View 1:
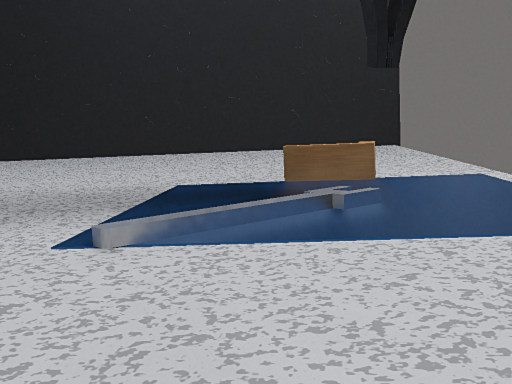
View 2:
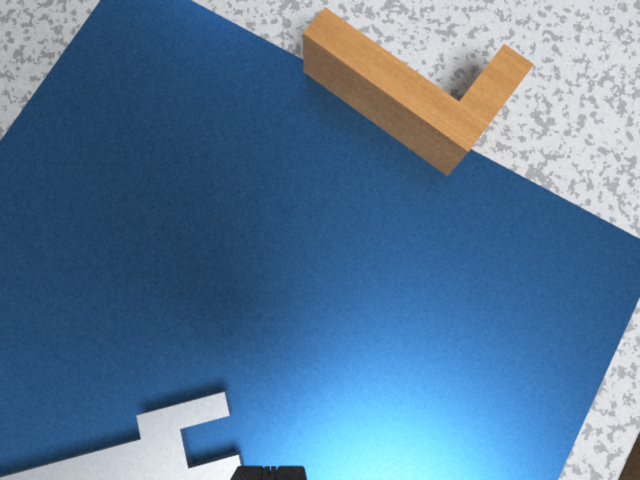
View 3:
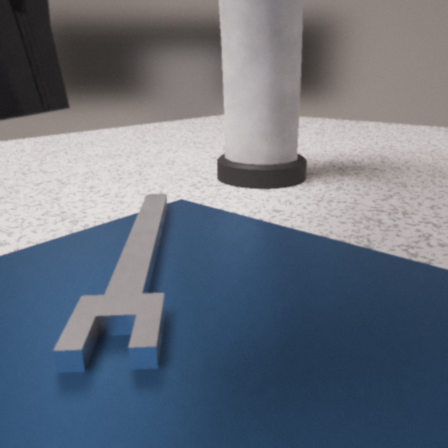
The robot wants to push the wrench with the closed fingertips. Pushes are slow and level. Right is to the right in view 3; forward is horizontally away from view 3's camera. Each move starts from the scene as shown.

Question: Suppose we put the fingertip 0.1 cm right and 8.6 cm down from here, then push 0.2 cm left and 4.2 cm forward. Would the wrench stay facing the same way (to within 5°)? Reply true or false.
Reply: true

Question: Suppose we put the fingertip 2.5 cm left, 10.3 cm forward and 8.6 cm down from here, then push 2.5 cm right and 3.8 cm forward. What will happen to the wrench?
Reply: It slides, and turns clockwise by about 10° (seen from above).

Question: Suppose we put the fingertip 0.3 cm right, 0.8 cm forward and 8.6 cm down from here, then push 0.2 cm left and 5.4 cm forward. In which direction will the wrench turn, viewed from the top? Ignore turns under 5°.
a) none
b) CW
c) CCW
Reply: a

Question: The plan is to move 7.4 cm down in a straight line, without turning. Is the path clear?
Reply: Yes

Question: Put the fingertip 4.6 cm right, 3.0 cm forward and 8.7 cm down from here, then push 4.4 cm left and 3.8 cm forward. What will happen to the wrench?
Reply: It slides, and turns clockwise by about 15° (seen from above).

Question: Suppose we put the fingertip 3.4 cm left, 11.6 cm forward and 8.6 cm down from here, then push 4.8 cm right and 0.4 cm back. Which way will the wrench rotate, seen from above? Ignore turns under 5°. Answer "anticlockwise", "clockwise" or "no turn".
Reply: clockwise
